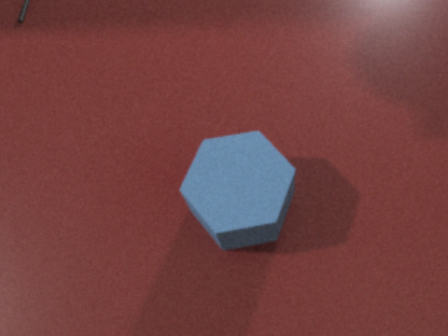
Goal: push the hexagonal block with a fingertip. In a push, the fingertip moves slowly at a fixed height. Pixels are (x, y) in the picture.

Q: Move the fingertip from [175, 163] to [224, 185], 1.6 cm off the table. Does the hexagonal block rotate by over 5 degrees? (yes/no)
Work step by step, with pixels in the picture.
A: In the picture, it goes mostly right.
The center of mass is at [240, 191].
The push's line passes through the center of mass.
Pushing right, through the center of mass, slides it with almost no turn.
Answer: no
